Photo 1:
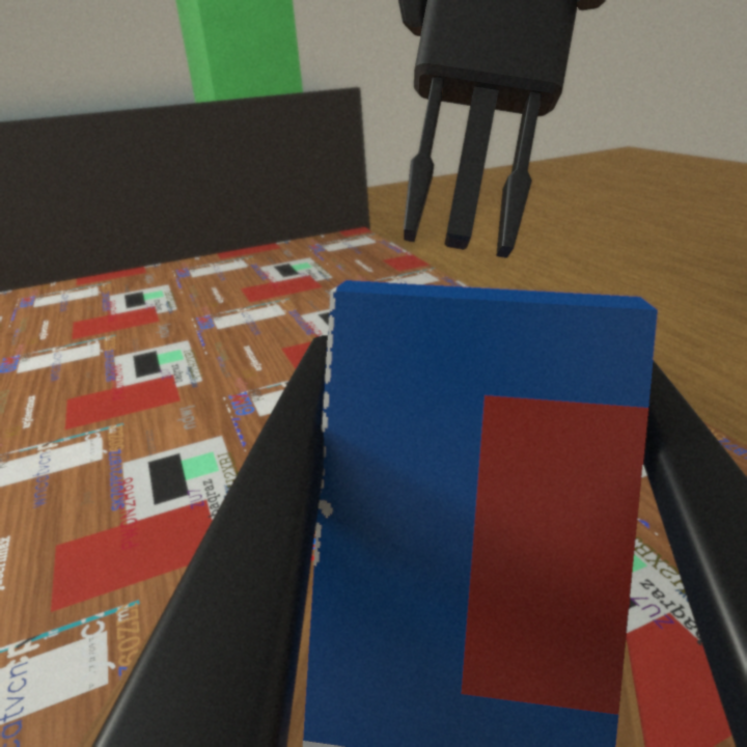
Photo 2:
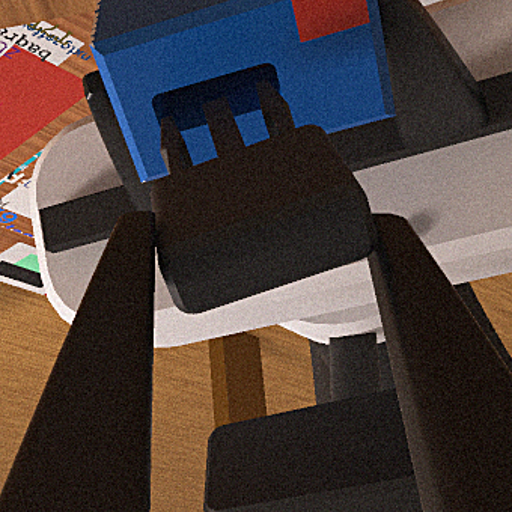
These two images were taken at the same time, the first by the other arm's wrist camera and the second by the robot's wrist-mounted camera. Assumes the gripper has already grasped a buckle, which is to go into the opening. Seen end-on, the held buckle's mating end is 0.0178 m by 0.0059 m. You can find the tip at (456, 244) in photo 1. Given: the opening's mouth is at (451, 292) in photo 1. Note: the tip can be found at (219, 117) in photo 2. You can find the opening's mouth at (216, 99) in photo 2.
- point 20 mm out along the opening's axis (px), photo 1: (461, 153)
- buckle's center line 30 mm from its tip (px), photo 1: (492, 50)
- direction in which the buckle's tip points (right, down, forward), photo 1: [-0.19, 0.98, -0.05]
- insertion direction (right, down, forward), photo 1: [-0.07, 1.00, 0.06]
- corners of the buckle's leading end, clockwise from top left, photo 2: (160, 119), (267, 78), (278, 116), (173, 154)
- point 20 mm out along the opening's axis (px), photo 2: (222, 169)
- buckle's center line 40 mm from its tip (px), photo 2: (265, 246)
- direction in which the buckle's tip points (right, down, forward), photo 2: [0.00, -0.49, 0.87]
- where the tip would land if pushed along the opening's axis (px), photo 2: (217, 95)
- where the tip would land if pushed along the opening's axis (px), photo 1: (453, 292)

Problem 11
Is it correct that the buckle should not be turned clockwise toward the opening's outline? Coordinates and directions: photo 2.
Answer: No

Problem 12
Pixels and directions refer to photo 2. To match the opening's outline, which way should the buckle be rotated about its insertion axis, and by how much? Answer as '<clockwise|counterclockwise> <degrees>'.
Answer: clockwise 3

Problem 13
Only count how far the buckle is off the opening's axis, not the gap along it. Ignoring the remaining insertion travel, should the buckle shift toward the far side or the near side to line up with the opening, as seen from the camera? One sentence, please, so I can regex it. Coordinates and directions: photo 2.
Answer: It should shift toward the far side.

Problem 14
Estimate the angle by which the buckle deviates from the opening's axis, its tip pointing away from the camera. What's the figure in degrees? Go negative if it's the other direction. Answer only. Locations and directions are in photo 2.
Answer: 8

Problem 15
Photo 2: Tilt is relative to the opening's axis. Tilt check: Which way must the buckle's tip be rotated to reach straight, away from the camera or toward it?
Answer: The tip must be rotated 8° toward the camera.

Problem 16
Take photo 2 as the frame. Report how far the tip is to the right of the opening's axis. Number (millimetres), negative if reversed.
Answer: 0.2

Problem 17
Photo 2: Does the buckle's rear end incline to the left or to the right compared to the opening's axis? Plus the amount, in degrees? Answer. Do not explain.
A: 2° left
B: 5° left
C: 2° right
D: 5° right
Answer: D

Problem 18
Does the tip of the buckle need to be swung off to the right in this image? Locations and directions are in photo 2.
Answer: Yes.

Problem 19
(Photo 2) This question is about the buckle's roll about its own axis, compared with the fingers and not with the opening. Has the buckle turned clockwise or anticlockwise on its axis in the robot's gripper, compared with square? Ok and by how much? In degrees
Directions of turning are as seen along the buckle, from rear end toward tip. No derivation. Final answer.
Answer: anticlockwise, 21°

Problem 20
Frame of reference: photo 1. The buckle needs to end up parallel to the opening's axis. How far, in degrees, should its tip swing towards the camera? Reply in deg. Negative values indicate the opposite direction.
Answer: -7

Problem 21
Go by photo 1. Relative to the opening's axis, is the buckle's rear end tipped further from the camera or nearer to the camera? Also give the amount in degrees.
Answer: further, 7°
